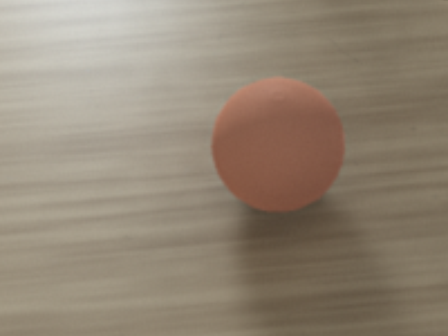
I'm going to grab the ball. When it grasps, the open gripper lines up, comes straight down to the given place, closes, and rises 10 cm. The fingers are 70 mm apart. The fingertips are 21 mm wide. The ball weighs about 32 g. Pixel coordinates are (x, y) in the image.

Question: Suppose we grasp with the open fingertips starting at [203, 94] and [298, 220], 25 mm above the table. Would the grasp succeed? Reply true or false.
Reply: true
